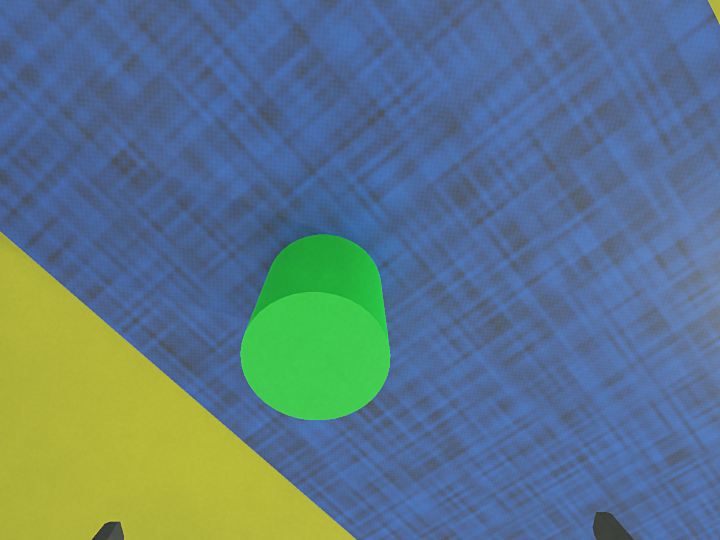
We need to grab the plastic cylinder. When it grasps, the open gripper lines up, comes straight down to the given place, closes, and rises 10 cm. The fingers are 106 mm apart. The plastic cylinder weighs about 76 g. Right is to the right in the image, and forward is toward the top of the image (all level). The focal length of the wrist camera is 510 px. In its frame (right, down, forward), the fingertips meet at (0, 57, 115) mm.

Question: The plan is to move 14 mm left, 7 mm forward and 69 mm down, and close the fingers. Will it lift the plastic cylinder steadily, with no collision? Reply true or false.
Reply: true
